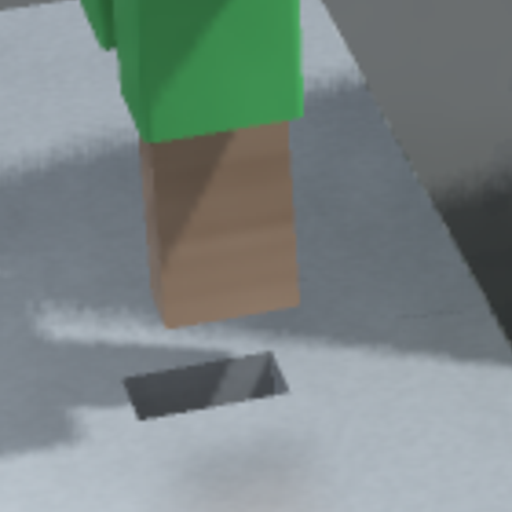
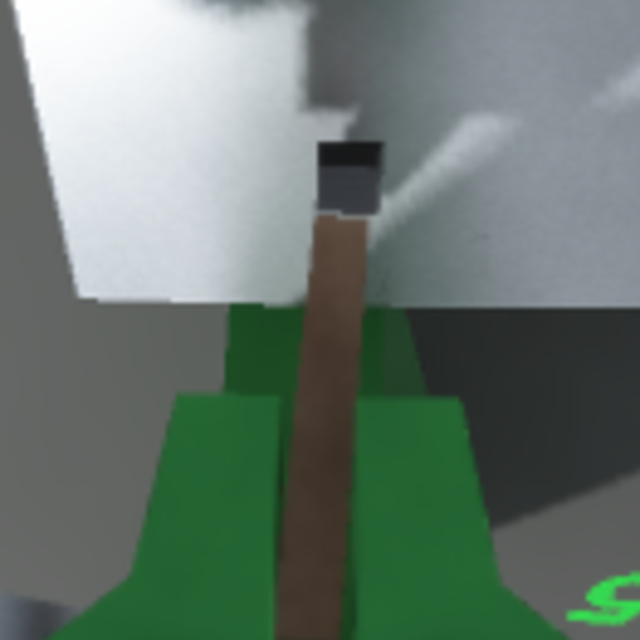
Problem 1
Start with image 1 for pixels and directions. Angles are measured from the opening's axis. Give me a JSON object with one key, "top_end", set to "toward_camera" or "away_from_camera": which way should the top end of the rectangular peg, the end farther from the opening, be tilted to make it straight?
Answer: {"top_end": "away_from_camera"}

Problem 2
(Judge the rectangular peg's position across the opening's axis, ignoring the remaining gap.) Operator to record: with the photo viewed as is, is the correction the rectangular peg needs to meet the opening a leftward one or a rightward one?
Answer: Leftward
